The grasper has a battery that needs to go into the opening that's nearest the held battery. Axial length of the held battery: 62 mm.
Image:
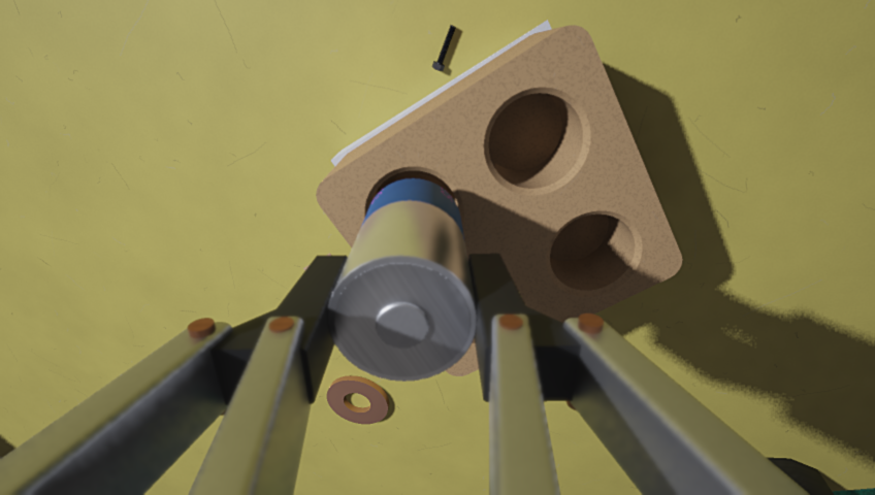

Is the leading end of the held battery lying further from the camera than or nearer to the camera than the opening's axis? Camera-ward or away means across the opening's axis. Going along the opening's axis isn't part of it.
nearer
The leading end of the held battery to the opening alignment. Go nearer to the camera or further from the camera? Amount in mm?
1.0 mm further
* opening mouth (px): (414, 215)
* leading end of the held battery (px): (414, 224)
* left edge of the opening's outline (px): (370, 210)
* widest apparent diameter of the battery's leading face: 94 px
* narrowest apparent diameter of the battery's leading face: 87 px
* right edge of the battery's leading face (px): (460, 230)
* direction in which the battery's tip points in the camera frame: [-0.01, -0.41, 0.91]
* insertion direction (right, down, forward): [-0.01, -0.41, 0.91]
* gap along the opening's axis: 11.6 mm
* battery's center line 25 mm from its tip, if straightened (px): (410, 254)
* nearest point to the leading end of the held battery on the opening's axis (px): (413, 226)
